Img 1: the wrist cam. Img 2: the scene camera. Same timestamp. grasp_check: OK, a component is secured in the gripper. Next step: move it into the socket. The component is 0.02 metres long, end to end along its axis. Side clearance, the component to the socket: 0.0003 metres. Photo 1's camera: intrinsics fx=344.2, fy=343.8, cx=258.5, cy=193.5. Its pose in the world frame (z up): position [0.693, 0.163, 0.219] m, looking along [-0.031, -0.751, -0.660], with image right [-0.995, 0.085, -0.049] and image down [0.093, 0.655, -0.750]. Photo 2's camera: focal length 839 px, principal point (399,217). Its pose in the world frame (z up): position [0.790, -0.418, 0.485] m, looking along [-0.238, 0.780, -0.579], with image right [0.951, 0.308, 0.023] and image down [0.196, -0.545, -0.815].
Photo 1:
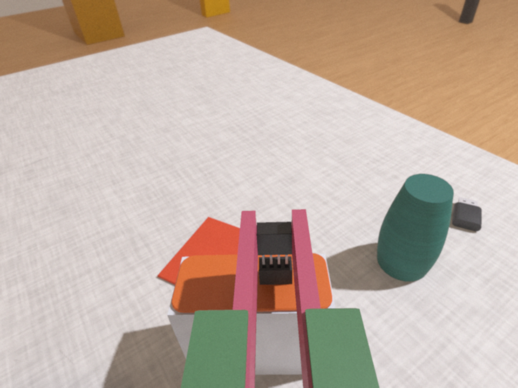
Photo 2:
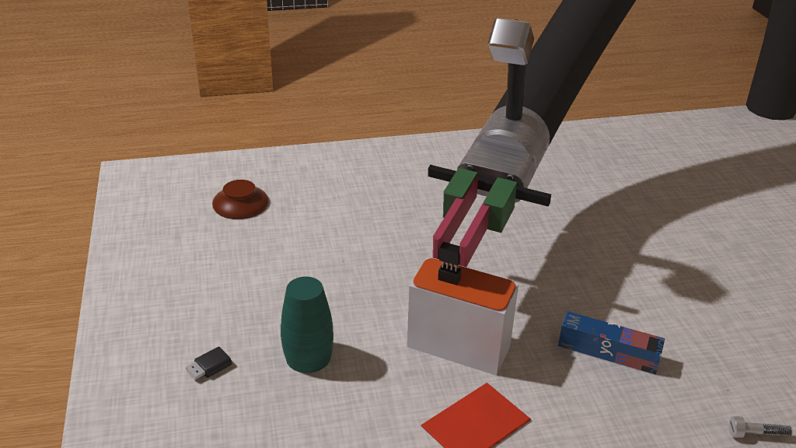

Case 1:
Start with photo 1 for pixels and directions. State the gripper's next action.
It's lined up and straight, so push it straight in.
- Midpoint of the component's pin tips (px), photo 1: (275,260)
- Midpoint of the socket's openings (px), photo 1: (275,263)
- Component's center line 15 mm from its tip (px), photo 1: (274,236)
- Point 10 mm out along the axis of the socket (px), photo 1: (274,248)
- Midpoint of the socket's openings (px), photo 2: (449,269)
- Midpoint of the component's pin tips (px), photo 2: (450,267)
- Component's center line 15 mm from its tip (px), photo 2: (450,252)
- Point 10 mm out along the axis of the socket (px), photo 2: (450,259)
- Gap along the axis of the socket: 2.1 mm
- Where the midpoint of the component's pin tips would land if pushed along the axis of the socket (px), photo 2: (450,269)
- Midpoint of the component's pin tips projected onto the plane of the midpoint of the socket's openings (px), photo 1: (275,263)

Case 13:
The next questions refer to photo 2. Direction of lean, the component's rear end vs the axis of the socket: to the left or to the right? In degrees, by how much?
0 deg
